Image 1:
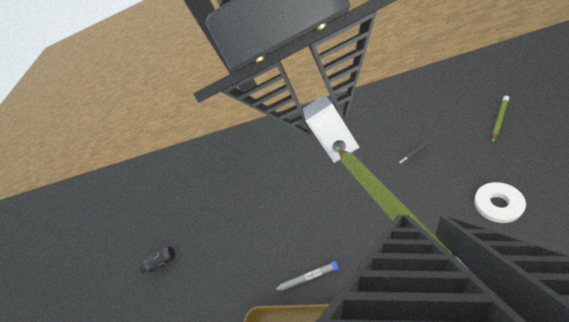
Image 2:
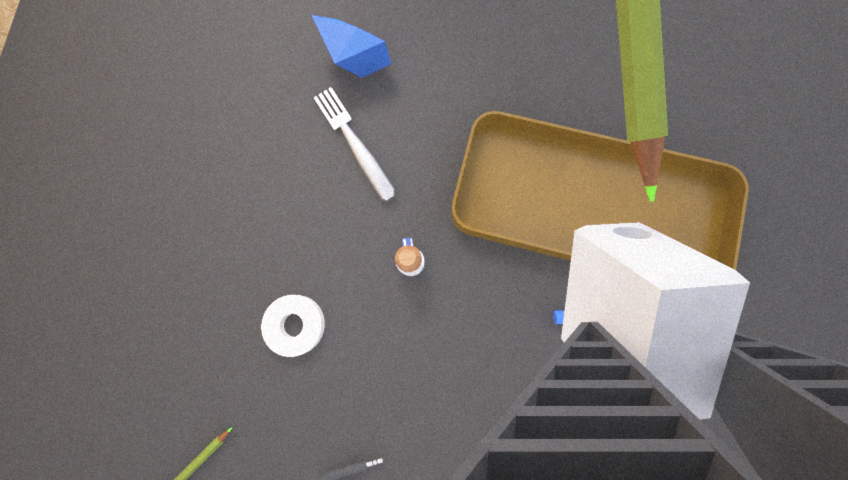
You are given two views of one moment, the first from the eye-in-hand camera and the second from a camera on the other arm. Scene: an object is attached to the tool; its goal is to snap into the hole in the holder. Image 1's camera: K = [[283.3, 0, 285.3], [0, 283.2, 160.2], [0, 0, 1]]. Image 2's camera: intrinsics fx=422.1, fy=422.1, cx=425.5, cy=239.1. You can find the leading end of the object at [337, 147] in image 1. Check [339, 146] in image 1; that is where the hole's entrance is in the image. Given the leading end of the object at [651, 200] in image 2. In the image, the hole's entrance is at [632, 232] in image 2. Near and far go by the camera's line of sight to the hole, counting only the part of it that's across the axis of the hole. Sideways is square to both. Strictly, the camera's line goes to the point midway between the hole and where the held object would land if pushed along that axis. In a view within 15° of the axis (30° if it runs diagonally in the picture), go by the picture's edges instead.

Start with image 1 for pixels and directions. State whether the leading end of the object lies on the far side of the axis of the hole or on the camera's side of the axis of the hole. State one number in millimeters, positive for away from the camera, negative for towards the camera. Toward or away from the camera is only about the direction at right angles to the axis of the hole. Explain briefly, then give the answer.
Image 1: leading end at [337, 147], hole at [339, 146]
Image 2: leading end at [651, 200], hole at [632, 232]
Let g be the gap along the axis, d the offset away from image 1's camera, and s the offset to the right in image 1
s ≈ -1.1 mm
In image 1 it looks 0.1 mm out along the axis: 0.39 g + 0.92 d + 0.01 s = 0.1
In image 2 it looks 6.8 mm out along the axis: 0.95 g + 0.26 d - 0.15 s = 6.8
Solving: g = 7.9 mm, d = -3.2 mm
=> -3.2

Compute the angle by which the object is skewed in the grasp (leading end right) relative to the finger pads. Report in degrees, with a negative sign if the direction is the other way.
-13

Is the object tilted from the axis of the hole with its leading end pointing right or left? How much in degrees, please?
left, 9°

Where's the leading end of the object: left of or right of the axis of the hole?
left

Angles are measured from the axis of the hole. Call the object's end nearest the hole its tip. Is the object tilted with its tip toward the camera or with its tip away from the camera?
It's tilted 10° with its tip toward the camera.
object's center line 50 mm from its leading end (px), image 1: [388, 202]
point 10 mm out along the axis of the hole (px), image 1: [342, 153]
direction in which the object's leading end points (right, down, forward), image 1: [-0.22, -0.45, 0.87]
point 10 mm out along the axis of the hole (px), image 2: [640, 186]
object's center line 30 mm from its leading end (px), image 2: [640, 43]
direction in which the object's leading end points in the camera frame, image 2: [0.17, 0.97, 0.19]
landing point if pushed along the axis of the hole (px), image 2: [644, 237]
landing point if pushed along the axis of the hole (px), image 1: [334, 142]
